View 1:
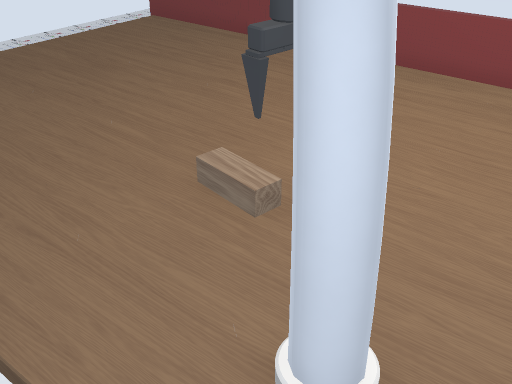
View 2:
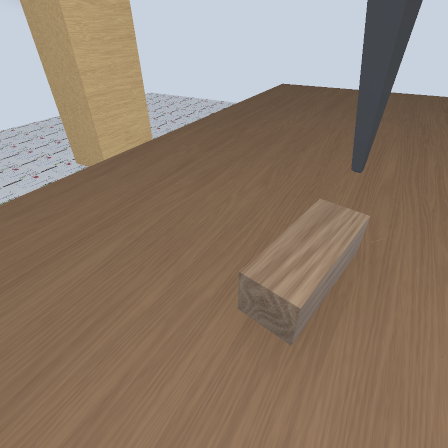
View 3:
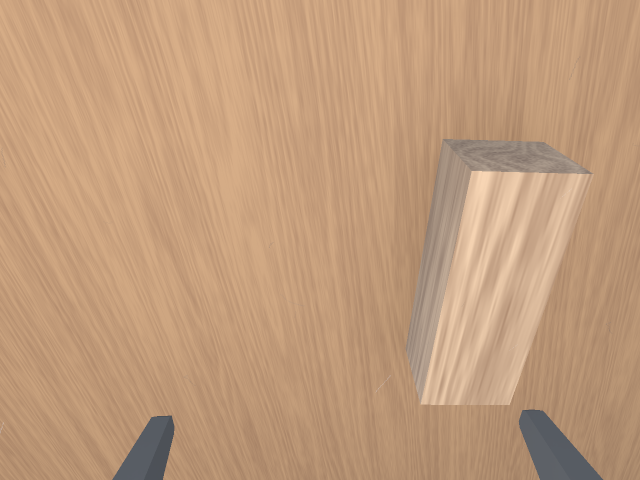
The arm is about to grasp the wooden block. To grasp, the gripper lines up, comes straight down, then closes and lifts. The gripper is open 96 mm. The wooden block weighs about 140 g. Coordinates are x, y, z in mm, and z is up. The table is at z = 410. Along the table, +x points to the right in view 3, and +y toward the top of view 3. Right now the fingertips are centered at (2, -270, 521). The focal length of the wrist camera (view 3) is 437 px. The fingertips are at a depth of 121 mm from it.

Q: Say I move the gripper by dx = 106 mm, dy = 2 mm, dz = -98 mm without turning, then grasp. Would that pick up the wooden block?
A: No.
